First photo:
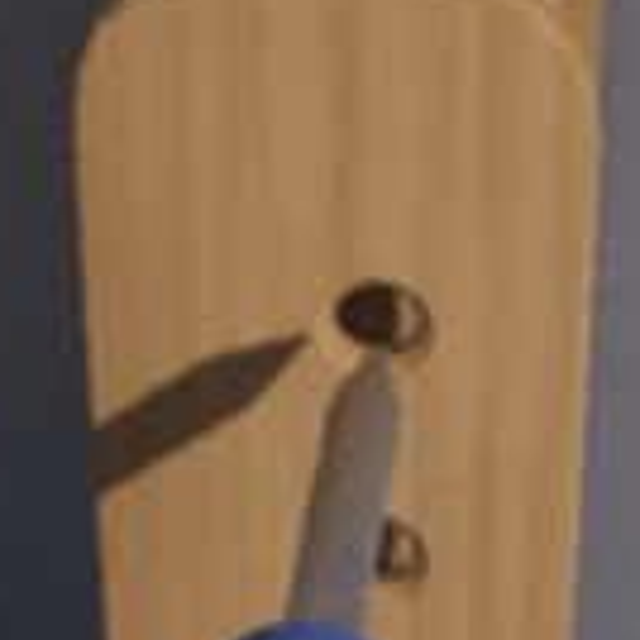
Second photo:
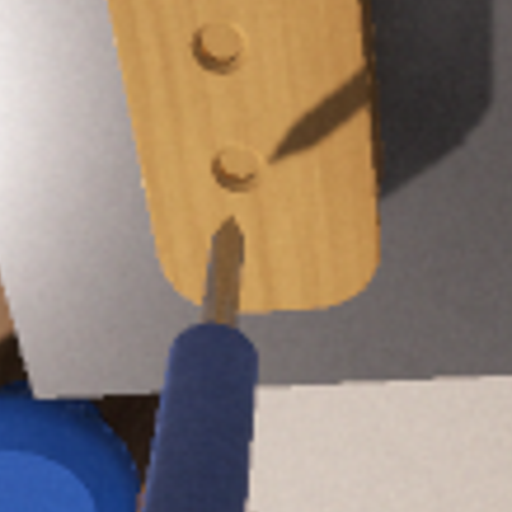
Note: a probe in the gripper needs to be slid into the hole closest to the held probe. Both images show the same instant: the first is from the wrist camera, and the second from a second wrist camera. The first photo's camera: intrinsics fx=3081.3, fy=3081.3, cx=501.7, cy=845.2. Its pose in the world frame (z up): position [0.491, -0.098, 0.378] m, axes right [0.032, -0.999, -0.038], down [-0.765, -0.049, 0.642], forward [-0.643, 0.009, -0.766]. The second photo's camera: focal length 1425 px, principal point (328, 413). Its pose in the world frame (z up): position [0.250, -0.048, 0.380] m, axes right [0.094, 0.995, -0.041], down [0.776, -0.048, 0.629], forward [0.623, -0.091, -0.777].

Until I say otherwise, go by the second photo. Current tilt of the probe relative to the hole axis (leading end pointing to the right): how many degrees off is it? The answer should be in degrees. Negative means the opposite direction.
-2
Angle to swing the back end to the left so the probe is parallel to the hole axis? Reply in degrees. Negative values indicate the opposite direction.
2
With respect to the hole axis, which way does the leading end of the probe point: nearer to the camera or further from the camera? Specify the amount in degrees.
Further, 2°
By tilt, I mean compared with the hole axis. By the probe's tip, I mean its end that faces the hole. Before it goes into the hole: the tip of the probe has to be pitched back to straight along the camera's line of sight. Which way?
Toward the lens
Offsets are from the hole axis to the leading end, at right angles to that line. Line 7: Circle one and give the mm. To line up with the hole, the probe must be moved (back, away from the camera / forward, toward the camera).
Forward, toward the camera, 3.9 mm
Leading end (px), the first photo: (377, 350)
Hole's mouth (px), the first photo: (374, 330)
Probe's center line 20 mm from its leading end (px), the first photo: (347, 505)
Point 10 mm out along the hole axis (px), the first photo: (364, 398)
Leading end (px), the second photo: (231, 216)
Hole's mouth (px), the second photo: (238, 168)
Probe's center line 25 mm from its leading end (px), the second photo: (221, 297)
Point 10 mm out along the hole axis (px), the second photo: (233, 198)
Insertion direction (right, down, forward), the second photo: [0.04, -0.63, 0.78]
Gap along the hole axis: 9.2 mm
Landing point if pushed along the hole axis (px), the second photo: (236, 188)
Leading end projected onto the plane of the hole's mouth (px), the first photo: (385, 289)
